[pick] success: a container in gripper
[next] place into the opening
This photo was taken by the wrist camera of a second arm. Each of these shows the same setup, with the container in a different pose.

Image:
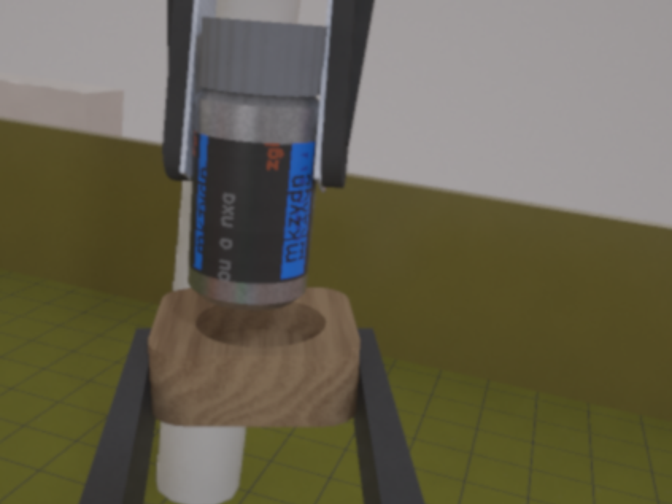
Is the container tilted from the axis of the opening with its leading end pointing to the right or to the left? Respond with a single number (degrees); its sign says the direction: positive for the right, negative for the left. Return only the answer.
-4

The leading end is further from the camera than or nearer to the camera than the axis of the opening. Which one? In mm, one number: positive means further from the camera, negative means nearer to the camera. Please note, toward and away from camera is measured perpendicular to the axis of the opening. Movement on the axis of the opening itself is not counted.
-9

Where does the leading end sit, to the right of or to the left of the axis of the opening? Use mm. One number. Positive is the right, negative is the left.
-3

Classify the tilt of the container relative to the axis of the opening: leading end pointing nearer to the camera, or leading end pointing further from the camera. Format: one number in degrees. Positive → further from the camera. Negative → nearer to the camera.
-1

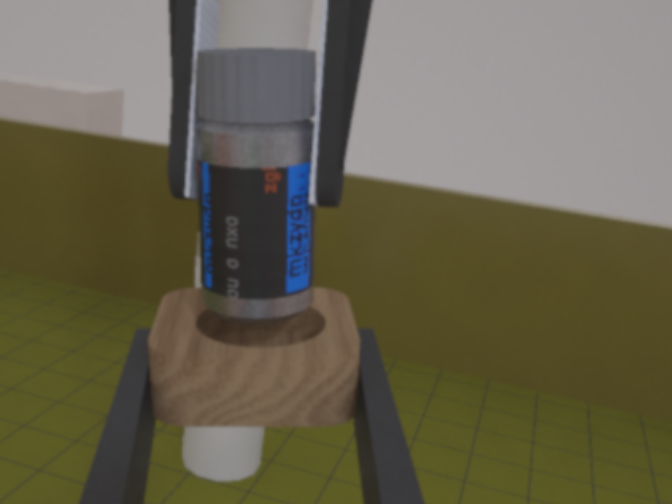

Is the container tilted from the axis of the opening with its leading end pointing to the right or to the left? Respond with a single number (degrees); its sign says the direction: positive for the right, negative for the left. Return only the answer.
0

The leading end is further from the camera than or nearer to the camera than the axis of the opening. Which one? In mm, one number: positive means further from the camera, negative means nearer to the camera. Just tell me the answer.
-2

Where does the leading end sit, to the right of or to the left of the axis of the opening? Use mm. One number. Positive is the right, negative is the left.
-1

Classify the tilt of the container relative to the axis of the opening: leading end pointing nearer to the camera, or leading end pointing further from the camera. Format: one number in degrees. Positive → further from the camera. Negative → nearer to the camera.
0

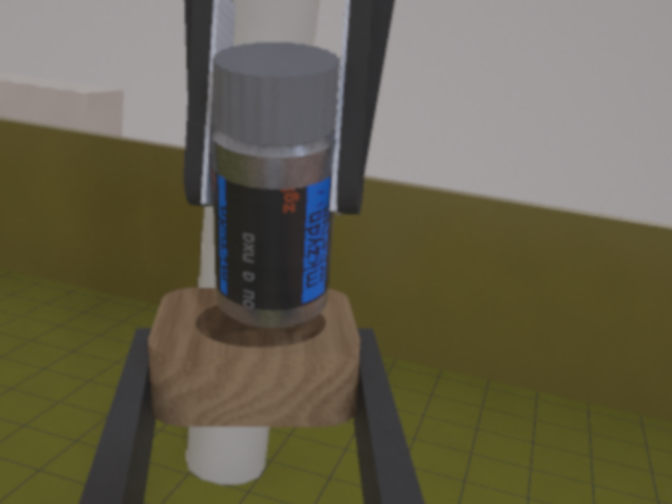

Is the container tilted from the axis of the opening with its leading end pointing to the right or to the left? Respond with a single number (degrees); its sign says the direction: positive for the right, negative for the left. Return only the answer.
-1

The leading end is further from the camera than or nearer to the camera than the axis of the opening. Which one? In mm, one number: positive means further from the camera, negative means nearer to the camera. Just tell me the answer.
-1

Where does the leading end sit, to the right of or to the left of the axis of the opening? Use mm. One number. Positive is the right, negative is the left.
+2

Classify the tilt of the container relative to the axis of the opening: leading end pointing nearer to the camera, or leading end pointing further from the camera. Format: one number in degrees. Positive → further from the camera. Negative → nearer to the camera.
+12

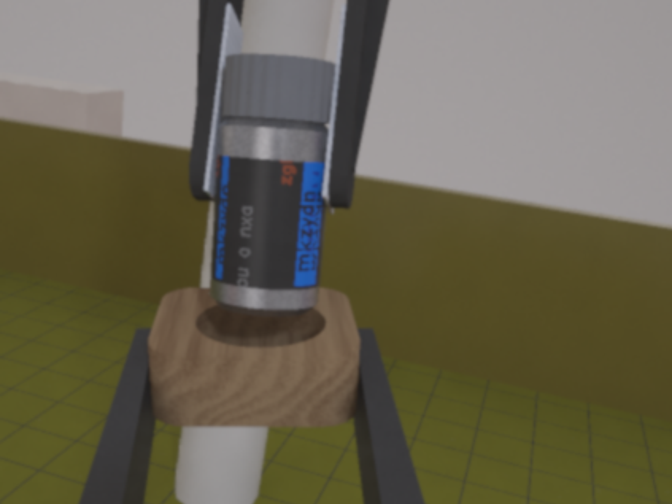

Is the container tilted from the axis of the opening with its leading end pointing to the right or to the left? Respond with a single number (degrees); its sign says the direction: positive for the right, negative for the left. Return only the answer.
-4

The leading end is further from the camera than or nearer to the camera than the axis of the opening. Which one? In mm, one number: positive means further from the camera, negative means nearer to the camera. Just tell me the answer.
+3

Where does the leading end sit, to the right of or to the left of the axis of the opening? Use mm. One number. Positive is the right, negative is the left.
+1

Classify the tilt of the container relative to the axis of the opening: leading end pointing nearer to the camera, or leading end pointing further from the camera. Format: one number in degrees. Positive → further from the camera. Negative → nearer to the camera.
-10

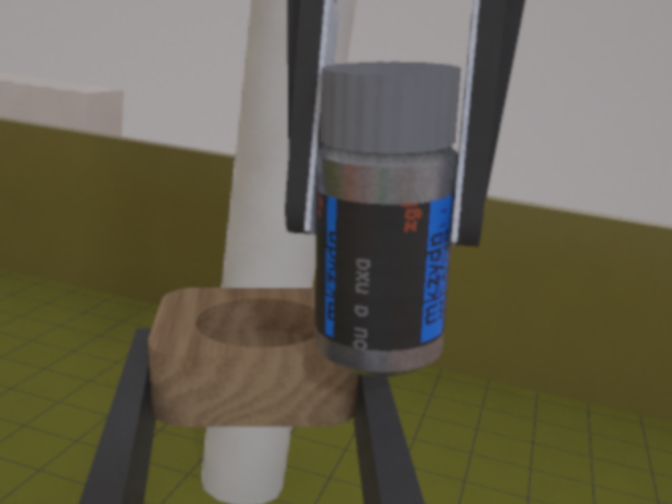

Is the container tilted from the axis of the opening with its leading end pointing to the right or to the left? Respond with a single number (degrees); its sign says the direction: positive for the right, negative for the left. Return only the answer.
+1

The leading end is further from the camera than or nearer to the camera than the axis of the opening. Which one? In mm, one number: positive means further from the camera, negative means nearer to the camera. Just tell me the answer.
-21

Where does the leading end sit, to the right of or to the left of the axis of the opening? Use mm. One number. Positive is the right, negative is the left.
+24

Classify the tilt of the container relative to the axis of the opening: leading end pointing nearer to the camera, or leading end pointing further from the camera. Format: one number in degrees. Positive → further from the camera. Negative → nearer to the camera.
+1

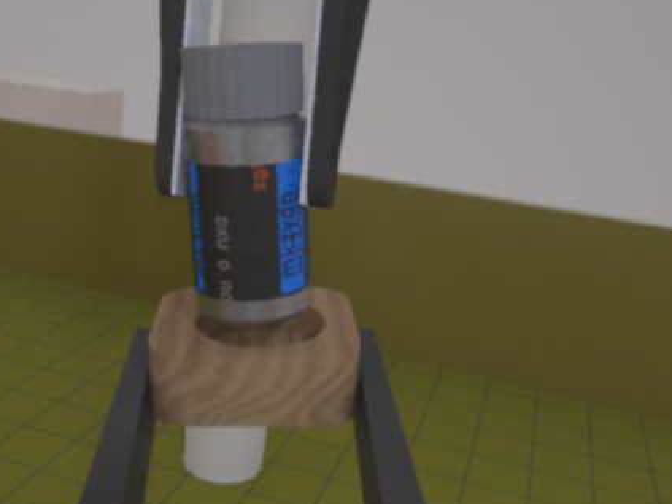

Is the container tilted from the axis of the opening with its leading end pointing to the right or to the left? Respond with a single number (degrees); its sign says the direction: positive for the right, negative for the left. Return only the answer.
+2

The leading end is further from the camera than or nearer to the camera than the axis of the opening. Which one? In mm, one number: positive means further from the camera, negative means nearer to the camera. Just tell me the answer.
-7

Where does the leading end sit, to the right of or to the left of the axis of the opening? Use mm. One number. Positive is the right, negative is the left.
-1

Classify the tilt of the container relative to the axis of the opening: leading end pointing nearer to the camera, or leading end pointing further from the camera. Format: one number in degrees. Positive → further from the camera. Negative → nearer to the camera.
0

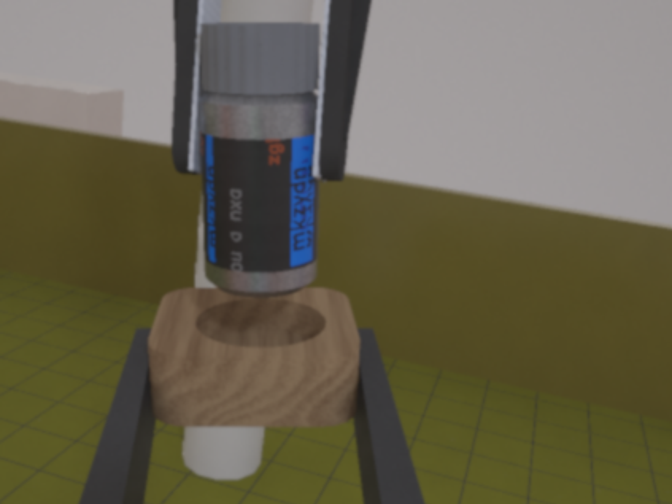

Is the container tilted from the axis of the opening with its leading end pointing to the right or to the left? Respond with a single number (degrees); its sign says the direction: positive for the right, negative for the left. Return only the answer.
0

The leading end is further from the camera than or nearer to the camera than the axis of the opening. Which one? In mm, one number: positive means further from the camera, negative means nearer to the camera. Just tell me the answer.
0

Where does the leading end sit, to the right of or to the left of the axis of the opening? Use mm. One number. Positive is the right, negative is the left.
0

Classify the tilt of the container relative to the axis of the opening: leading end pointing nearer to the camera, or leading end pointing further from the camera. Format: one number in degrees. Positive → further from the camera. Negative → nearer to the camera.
0

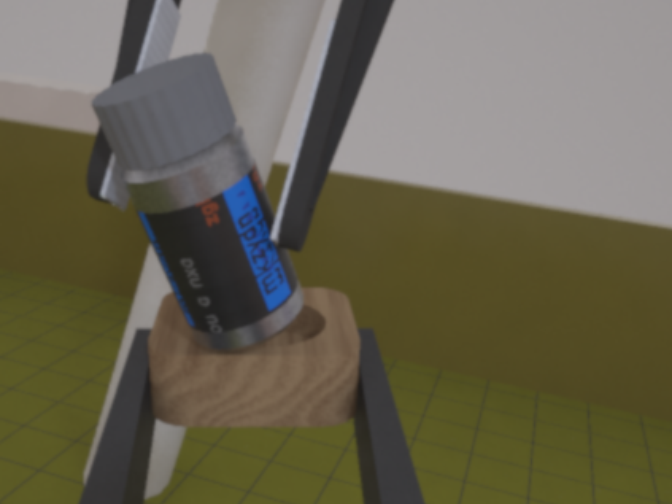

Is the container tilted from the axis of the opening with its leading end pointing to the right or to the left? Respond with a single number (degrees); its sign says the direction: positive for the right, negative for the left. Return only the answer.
+19

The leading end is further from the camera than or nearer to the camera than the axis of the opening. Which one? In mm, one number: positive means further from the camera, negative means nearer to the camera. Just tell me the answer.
-10

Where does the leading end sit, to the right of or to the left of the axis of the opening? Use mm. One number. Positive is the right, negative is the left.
-2

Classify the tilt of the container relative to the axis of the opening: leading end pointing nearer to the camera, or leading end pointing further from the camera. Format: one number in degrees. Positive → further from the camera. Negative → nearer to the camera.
+9
